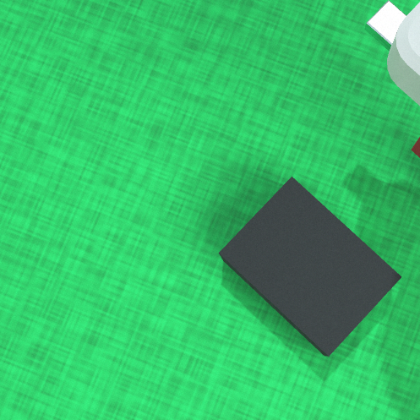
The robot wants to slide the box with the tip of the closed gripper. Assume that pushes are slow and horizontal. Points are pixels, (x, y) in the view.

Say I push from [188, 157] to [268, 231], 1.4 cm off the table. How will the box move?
It slides along with almost no turn.
